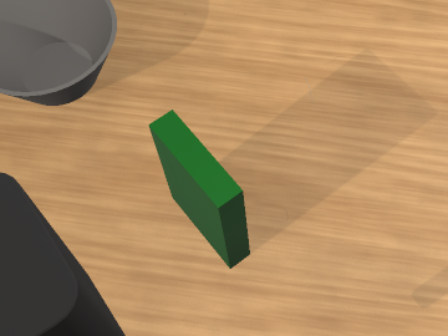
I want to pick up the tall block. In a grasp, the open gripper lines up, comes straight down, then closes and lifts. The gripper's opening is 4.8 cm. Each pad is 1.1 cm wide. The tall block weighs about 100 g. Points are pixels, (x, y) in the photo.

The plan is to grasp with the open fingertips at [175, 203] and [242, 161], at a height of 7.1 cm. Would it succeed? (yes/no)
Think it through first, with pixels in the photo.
Way in: clear.
The fingers overlap it by 2.7 cm from their tips.
Width at the pads: 1.7 cm
Once gripped, the pads press on it head-on.
Weight: about 100 g
Center of mass: [203, 194], 0.6 cm horizontally from the middle of where it's gripped
The pads can hold that.
Answer: yes
